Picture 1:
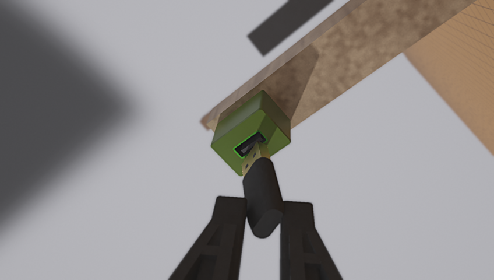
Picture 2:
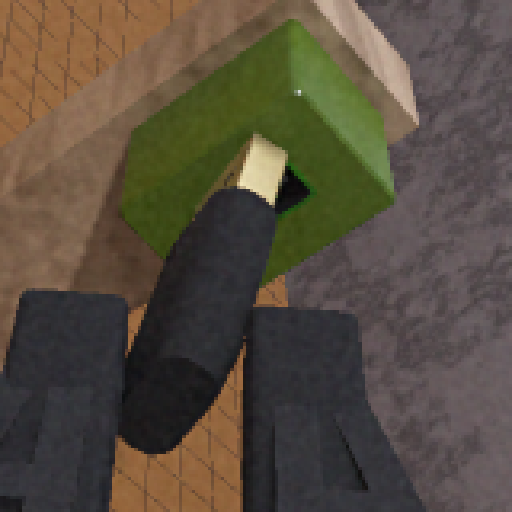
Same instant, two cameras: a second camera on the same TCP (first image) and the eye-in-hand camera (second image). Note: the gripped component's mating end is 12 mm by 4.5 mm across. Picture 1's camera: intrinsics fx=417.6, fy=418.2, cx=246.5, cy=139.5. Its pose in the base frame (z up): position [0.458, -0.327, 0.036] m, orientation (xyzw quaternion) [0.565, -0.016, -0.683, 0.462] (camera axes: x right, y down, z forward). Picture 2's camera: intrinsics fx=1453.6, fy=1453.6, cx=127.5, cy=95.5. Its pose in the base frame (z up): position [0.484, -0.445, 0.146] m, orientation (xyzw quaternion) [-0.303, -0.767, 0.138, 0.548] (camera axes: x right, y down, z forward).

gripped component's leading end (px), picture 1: (254,155)
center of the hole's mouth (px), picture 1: (250,144)
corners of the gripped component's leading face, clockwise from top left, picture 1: (257,140), (267,145), (251,169), (241,164)
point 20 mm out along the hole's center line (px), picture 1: (245,173)
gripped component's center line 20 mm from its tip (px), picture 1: (260,186)
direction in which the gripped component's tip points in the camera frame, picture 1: [-0.09, -0.49, 0.87]
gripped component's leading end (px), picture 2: (242,180)
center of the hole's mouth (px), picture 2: (255,207)
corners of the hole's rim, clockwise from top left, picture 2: (199,221), (286,164), (313,193), (225,249)
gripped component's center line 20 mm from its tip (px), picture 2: (207,282)
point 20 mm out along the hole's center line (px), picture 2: (255,317)
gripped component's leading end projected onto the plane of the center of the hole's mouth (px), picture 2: (242,176)
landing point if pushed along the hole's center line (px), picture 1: (254,153)
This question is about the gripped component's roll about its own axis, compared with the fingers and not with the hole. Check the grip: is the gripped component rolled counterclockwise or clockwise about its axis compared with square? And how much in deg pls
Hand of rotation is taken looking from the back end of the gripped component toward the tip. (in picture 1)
29 deg clockwise
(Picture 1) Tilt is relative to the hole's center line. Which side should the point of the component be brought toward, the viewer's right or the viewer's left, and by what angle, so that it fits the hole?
The viewer's right, 9°
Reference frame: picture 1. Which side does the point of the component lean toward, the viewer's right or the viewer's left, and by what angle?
The viewer's left, 9°
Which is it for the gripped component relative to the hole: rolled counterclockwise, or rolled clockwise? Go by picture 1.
counterclockwise
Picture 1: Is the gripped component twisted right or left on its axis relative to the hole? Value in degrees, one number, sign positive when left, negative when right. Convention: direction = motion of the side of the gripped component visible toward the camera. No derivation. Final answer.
19
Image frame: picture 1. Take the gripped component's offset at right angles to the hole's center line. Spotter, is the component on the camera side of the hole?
No
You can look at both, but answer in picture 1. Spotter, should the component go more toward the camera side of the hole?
Yes
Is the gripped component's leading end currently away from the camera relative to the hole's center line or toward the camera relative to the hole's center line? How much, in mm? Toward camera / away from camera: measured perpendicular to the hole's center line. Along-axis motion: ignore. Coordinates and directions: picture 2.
4 mm toward
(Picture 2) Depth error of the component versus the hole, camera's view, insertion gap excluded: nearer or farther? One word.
nearer
